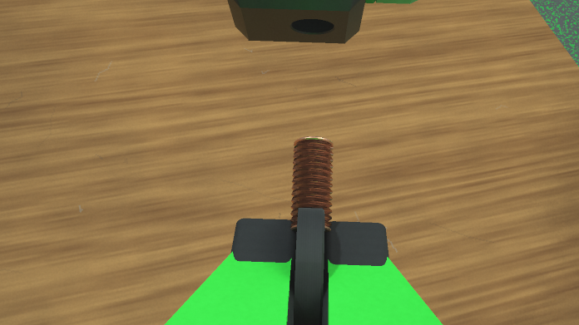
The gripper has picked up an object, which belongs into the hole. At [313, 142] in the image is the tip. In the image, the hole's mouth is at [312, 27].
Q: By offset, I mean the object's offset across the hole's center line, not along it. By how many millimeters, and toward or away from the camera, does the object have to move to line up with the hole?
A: 1.6 mm away from the camera.
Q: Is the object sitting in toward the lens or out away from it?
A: in
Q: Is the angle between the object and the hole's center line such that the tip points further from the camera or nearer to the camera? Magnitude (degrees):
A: further, 9.5°
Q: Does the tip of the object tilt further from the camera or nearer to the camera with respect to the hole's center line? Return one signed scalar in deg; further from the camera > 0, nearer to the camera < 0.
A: +9.5
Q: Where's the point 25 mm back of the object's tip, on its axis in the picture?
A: [307, 316]
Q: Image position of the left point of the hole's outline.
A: [291, 26]
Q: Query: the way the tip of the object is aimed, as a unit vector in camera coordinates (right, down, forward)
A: [0.03, -0.94, 0.34]
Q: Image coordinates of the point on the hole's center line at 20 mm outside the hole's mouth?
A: [308, 155]
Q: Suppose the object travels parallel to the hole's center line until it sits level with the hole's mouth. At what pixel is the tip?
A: [317, 23]
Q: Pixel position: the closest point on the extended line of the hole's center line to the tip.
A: [308, 144]
